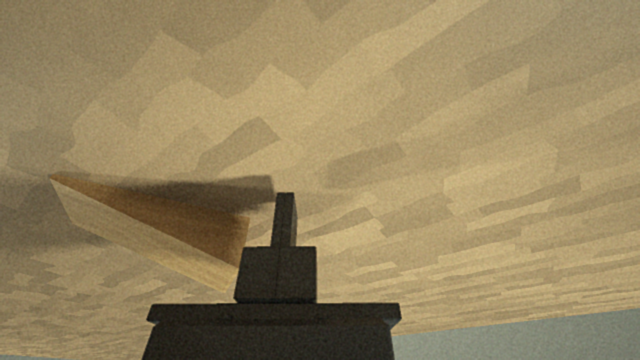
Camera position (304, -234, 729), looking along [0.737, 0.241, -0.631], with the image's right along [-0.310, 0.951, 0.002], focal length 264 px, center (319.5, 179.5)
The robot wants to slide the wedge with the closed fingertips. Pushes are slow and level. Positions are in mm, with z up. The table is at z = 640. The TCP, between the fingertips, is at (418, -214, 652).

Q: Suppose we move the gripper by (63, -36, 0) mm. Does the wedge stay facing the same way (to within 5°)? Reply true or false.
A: false
